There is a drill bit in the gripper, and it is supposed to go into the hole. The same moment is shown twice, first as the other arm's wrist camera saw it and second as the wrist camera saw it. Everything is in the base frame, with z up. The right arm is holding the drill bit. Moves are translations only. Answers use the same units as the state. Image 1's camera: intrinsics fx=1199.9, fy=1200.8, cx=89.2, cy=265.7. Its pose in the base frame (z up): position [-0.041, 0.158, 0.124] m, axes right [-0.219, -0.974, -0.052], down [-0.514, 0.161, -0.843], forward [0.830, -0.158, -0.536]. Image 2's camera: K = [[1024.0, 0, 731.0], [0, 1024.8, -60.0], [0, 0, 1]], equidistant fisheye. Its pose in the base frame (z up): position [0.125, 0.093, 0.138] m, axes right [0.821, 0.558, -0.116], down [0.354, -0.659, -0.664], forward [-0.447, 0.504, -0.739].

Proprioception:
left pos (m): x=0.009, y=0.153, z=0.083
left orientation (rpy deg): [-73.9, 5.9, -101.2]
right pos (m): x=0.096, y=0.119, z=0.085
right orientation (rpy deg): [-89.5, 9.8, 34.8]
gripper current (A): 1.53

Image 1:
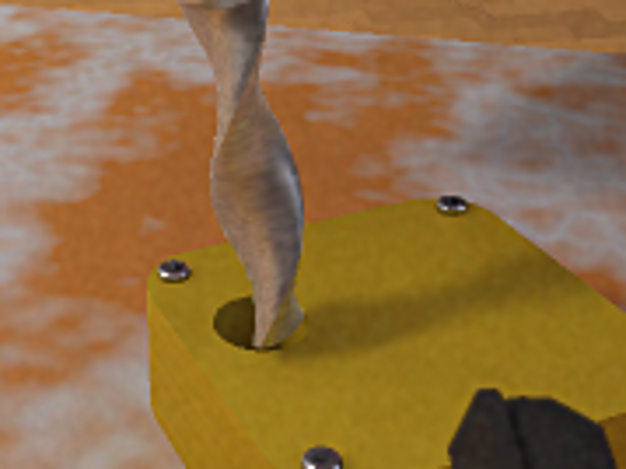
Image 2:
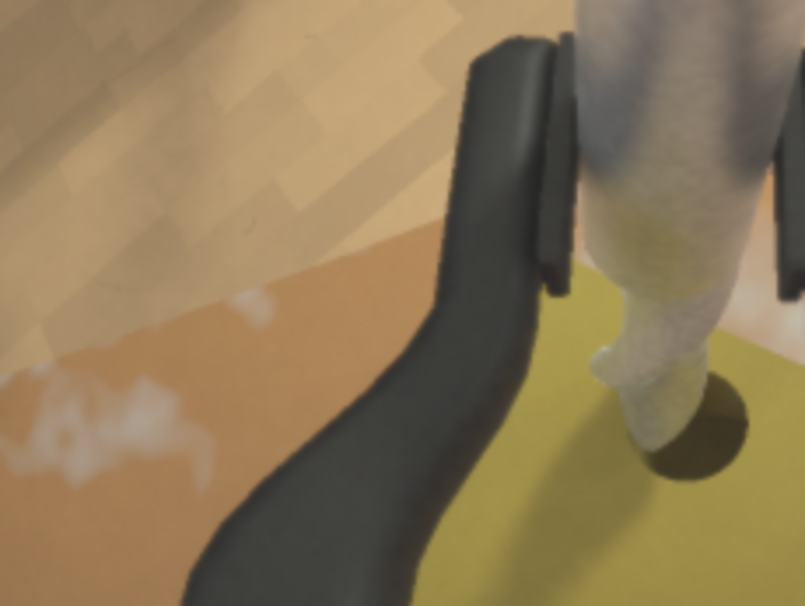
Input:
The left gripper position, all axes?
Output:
x=0.009, y=0.153, z=0.083

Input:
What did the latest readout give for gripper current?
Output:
1.53 A

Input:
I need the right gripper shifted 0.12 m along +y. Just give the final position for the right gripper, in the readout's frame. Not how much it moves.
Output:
x=0.096, y=0.239, z=0.085
